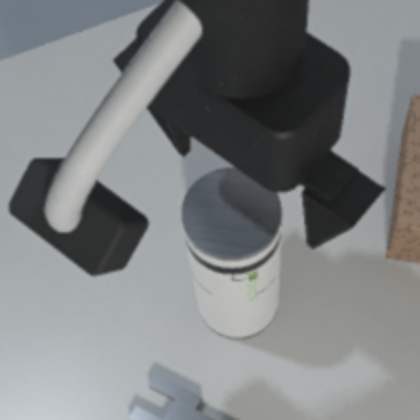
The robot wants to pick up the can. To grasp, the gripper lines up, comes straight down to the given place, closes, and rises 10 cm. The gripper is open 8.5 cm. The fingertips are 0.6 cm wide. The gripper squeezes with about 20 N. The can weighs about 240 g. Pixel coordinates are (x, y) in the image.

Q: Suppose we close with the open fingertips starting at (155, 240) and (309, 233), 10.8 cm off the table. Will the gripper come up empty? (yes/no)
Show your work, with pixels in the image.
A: Way in: clear.
The fingers overlap it by 2.6 cm from their tips.
Width at the pads: 5.2 cm
Once gripped, the pads press on it head-on.
Weight: about 240 g
Center of mass: (235, 261), 0.3 cm horizontally from the middle of where it's gripped
The pads can hold that.
Answer: no
